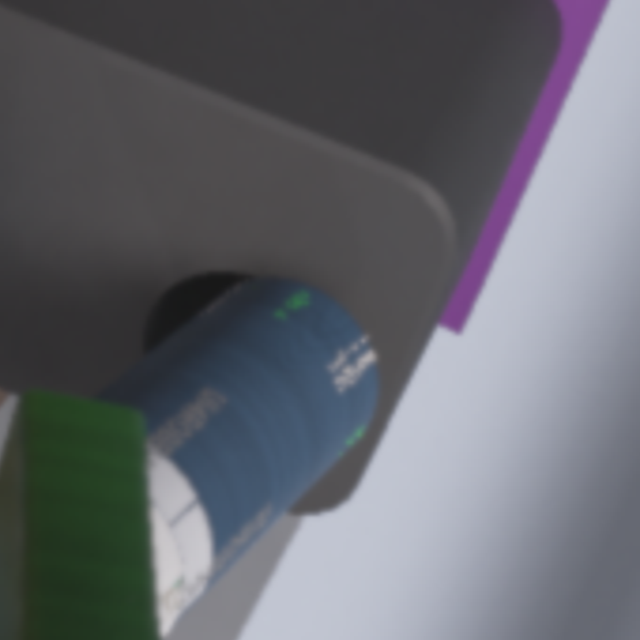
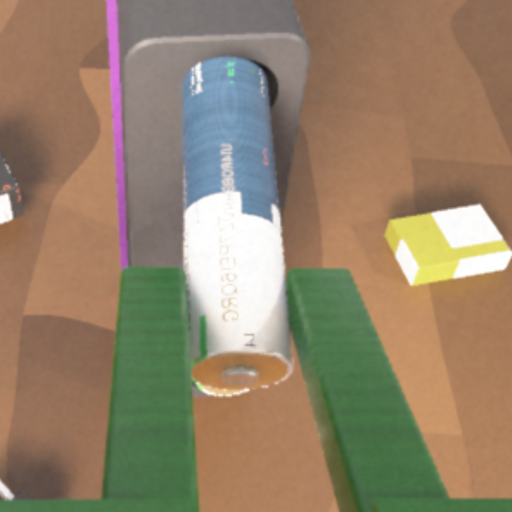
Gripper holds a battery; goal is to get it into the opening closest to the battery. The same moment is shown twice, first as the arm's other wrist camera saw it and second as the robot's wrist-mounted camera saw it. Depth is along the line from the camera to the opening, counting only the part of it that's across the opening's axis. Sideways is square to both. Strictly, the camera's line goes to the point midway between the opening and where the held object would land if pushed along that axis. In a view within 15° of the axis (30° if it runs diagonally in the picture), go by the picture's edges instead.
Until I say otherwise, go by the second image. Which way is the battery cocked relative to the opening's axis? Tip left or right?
right
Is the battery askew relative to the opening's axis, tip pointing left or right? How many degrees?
7° right
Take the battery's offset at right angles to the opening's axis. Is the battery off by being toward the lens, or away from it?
Toward the lens, 5.8 mm.
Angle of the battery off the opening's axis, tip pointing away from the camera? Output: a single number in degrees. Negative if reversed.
-8
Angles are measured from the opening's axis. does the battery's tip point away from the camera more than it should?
no
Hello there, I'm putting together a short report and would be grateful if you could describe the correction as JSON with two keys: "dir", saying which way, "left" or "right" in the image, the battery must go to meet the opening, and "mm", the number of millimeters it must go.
{"dir": "right", "mm": 2.2}
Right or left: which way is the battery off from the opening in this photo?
It's off to the left.
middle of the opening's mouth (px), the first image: (236, 359)
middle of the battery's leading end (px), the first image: (287, 369)
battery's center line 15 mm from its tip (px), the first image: (215, 434)
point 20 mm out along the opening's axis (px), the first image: (165, 475)
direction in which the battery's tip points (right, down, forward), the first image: [0.51, -0.46, 0.73]
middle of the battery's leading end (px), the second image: (224, 85)
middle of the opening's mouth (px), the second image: (236, 93)
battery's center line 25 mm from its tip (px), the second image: (229, 180)
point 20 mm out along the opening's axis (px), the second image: (251, 155)
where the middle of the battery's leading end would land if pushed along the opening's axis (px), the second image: (222, 76)
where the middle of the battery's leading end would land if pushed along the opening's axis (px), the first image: (297, 352)
